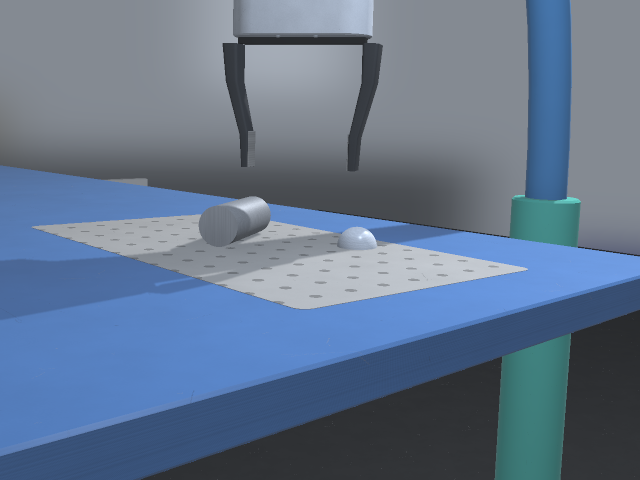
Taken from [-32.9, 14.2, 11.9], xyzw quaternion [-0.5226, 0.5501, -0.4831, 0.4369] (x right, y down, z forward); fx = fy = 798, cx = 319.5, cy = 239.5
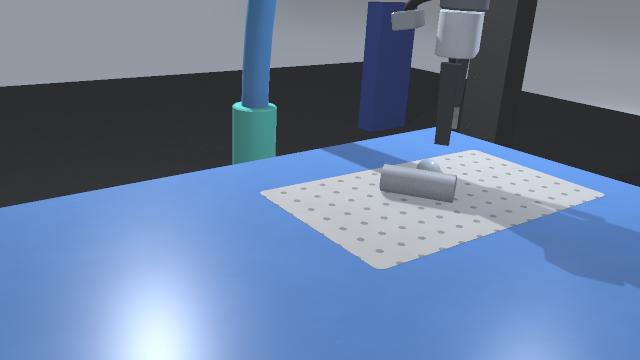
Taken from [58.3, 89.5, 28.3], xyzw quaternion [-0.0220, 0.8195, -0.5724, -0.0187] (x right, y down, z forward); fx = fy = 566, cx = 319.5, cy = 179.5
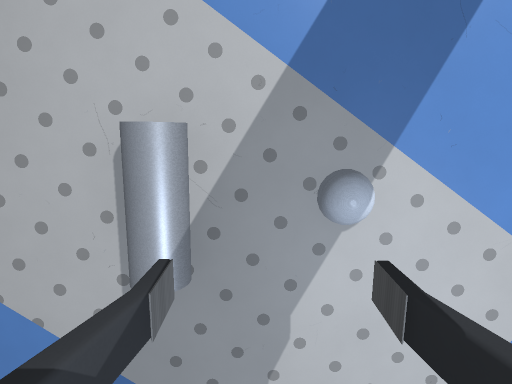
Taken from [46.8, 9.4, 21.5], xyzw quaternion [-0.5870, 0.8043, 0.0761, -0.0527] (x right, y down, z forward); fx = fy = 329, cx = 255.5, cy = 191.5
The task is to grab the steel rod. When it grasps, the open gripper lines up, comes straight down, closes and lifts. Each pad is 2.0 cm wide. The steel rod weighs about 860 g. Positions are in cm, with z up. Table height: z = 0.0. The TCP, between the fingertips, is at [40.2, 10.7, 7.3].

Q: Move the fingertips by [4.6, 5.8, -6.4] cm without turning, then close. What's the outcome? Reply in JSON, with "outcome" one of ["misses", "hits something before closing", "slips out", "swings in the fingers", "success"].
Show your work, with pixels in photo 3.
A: Open fingertips: [88, 195] and [232, 196]
Their height above the table: 0.9 cm
Way in: clear.
The fingers overlap it by 2.9 cm from their tips.
Width at the pads: 3.7 cm
Once gripped, the pads press on it head-on.
Weight: about 860 g
Center of mass: [157, 205], 0.3 cm horizontally from the middle of where it's gripped
The pads can hold that.
Answer: {"outcome": "success"}
